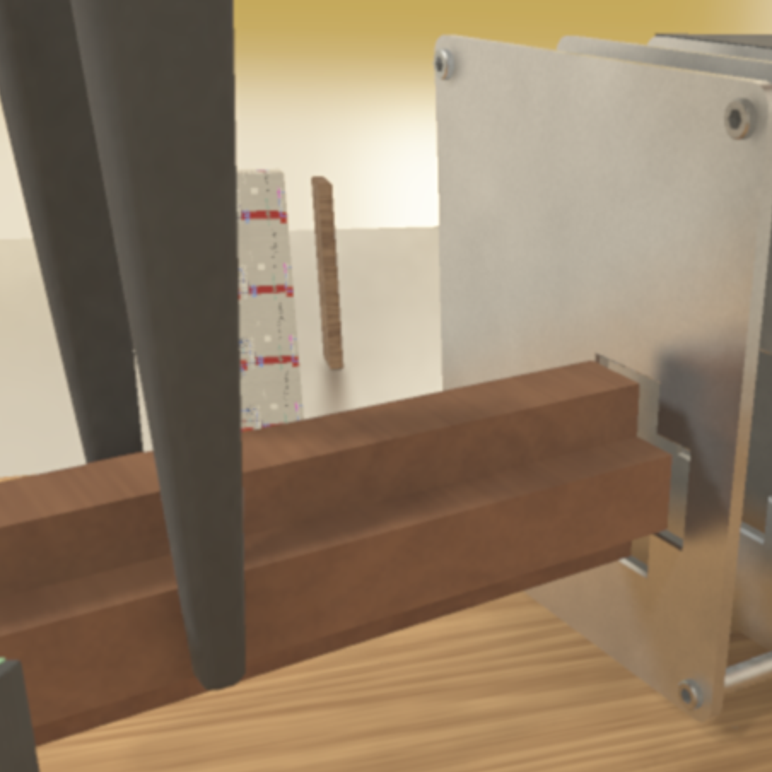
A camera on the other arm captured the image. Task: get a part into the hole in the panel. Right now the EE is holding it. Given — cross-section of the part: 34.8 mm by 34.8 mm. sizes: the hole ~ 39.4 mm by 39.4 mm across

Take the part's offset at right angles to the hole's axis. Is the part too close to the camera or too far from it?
Too close

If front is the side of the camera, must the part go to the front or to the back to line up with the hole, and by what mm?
To the back, 7.7 mm.

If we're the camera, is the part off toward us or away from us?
toward us

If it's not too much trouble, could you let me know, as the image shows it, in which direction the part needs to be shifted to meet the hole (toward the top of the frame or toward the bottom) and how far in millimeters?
Toward the bottom of the frame, 1.7 mm

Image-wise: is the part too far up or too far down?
Too far up

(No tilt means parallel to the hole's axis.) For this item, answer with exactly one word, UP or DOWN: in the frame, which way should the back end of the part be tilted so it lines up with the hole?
UP

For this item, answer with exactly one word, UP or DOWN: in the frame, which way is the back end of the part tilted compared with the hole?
DOWN

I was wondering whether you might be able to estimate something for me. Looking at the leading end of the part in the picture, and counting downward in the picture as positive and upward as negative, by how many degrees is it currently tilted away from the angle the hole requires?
-2°
